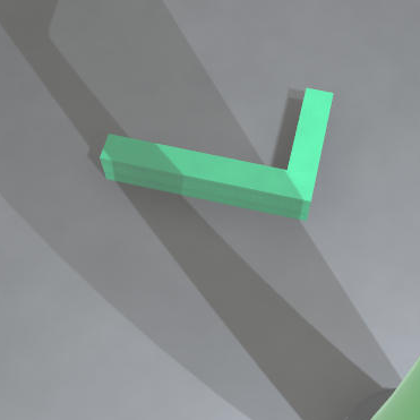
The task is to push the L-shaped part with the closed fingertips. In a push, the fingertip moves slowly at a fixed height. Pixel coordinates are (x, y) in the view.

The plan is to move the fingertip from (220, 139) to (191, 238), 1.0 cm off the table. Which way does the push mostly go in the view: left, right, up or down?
down

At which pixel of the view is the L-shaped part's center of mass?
(241, 165)

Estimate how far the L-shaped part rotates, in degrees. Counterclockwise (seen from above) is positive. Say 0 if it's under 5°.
23
